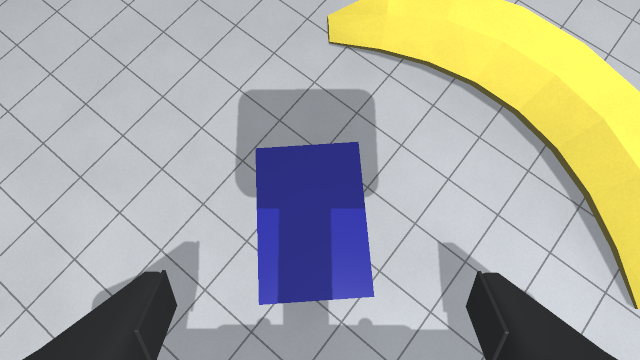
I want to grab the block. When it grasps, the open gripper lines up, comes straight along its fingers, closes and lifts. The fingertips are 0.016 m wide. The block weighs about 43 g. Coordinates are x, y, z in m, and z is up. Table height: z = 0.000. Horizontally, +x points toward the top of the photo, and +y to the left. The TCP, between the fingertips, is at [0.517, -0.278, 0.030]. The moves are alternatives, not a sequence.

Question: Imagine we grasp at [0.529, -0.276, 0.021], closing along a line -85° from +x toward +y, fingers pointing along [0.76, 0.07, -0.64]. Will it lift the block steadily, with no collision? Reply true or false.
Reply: true

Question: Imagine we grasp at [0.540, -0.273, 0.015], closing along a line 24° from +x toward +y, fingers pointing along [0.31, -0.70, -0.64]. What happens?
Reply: It's held firmly, and lifts cleanly.

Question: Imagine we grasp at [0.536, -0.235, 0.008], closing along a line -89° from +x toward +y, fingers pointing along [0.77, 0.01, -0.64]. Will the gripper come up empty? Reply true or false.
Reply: true

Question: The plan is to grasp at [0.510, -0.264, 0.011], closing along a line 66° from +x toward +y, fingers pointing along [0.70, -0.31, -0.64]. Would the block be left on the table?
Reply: Yes.

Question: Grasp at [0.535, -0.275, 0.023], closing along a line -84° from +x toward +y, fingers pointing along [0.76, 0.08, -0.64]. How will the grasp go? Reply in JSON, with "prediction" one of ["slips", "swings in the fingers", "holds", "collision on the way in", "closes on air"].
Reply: {"prediction": "holds"}

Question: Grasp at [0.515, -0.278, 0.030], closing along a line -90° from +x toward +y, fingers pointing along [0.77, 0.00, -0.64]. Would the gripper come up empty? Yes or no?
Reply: Yes

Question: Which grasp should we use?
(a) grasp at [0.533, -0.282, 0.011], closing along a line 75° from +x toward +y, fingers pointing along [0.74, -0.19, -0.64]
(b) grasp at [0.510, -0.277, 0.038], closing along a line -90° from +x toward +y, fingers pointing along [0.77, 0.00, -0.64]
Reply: (a)

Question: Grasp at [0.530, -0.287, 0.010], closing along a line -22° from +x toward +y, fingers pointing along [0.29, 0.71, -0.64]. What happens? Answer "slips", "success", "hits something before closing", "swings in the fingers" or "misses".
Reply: slips
